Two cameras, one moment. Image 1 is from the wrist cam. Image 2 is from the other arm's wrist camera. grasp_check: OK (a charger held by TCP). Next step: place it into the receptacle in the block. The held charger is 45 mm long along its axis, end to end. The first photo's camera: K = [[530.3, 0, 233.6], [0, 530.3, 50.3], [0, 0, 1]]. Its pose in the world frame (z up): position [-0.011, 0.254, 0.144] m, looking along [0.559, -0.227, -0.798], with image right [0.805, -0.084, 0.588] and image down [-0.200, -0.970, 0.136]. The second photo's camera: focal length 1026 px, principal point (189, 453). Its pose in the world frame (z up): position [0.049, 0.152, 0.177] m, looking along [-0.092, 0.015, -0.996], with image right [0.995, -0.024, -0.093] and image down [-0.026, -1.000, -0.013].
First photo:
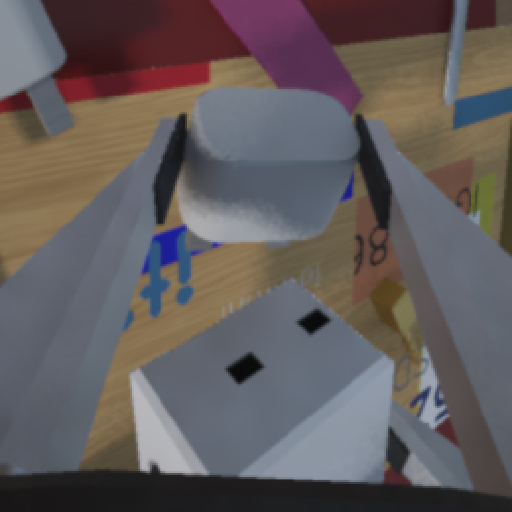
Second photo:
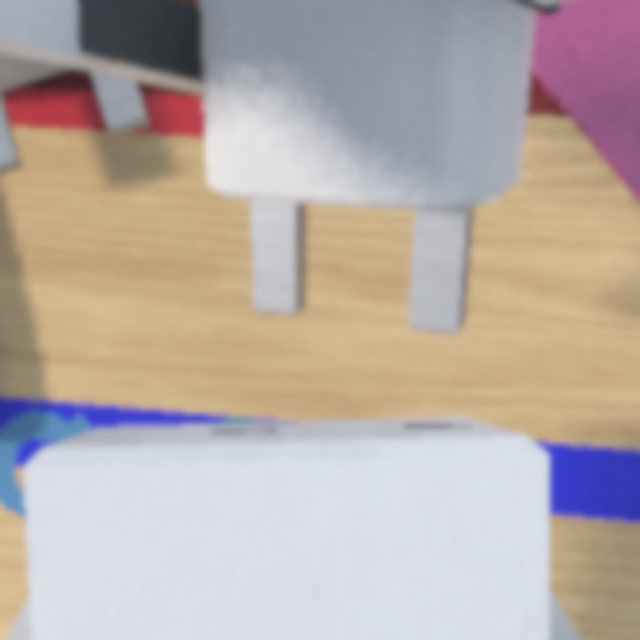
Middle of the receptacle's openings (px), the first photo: (281, 343)
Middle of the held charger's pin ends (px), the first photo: (237, 243)
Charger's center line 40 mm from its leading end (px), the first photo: (274, 137)
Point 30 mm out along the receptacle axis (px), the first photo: (281, 238)
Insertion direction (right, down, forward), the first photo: [0.02, 0.95, 0.31]
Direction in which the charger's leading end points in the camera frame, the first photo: [-0.21, 0.81, 0.55]
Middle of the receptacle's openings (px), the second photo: (339, 428)
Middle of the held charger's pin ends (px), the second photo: (355, 319)
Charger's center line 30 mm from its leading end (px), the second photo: (362, 84)
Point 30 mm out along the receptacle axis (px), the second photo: (333, 161)
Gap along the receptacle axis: 13.2 mm
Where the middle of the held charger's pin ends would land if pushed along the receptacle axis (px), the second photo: (357, 416)
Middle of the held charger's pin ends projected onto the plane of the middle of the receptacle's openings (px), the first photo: (238, 283)
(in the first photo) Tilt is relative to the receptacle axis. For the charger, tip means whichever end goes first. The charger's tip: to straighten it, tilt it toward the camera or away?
Toward, by 16°.
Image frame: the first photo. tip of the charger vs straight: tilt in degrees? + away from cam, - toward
+16°
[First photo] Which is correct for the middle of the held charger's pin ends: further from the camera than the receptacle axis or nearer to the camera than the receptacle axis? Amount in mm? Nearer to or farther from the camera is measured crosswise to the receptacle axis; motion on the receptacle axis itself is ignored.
Further, 19.6 mm
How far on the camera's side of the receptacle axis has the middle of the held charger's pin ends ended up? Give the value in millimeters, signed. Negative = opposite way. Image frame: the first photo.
-19.6
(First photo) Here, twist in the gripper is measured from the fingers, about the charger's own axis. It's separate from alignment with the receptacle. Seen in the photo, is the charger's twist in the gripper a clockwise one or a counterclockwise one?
It's a counterclockwise twist.
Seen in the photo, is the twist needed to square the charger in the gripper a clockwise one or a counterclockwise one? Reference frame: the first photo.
It's a clockwise twist.
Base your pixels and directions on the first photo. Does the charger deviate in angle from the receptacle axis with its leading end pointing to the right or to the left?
Left
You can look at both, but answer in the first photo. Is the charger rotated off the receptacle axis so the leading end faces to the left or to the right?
Left
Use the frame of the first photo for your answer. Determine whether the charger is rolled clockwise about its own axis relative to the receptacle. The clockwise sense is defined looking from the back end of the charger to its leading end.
Yes
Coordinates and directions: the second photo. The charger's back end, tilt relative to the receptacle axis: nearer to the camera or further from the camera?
Nearer
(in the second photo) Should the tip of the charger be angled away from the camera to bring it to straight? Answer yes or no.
no
